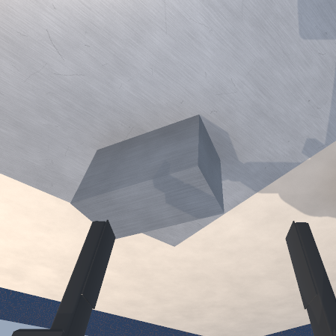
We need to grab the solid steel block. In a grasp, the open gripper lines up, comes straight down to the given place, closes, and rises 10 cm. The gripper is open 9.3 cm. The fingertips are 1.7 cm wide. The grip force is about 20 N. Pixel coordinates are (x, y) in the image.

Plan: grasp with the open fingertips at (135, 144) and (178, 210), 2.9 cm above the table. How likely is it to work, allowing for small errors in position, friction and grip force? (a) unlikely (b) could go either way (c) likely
b
